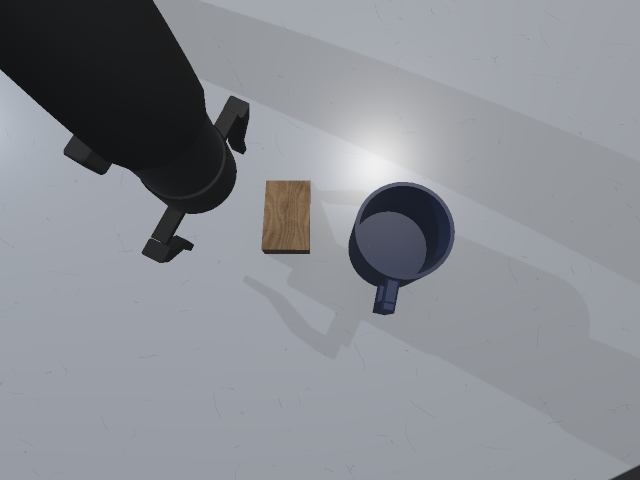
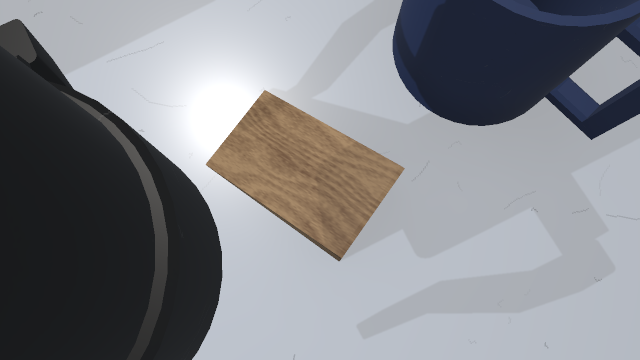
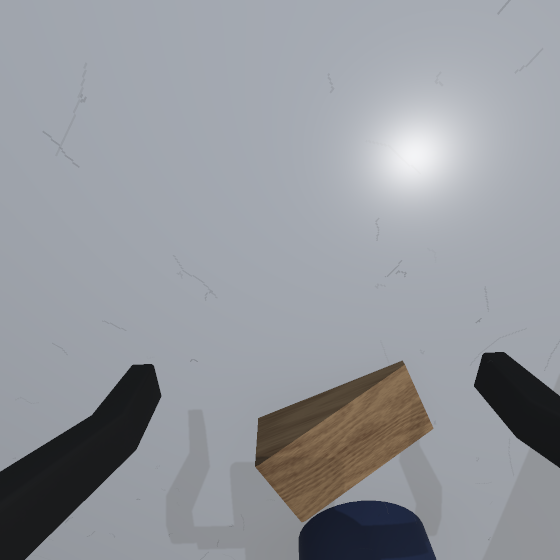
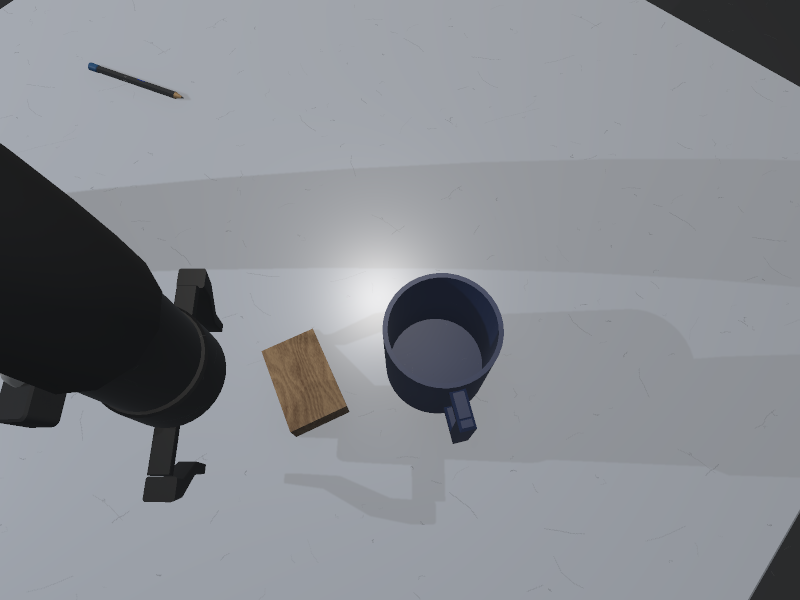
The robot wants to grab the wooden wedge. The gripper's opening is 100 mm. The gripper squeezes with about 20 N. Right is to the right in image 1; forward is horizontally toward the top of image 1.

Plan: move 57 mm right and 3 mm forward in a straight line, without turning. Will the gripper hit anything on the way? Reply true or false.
false
